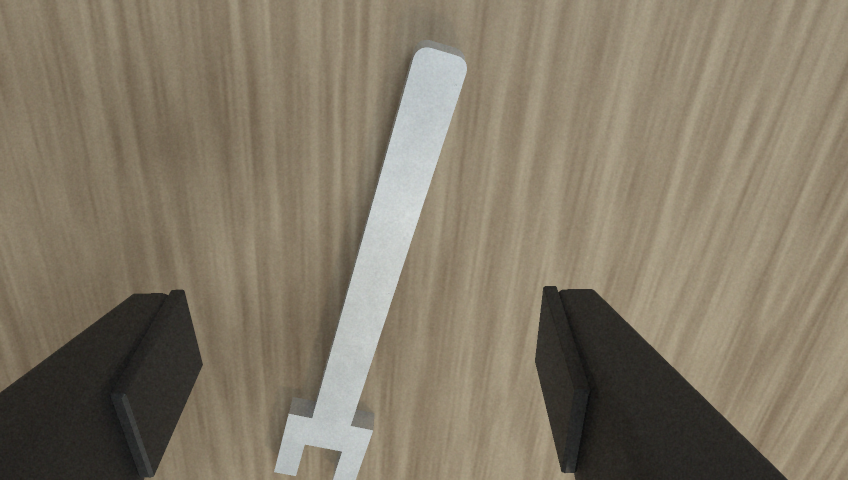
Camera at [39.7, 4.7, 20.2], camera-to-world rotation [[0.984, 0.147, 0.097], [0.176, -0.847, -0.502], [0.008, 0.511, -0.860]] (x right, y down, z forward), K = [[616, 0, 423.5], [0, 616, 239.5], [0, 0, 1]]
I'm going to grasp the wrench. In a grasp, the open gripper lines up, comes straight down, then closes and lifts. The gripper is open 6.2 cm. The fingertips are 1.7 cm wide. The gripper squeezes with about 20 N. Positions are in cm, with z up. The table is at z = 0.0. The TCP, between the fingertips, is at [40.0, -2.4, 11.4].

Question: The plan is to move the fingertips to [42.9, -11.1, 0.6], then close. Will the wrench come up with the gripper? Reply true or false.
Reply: false

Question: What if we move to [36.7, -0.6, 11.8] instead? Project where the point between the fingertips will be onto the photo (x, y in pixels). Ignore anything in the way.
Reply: [170, 221]

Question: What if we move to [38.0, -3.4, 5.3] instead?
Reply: [304, 199]
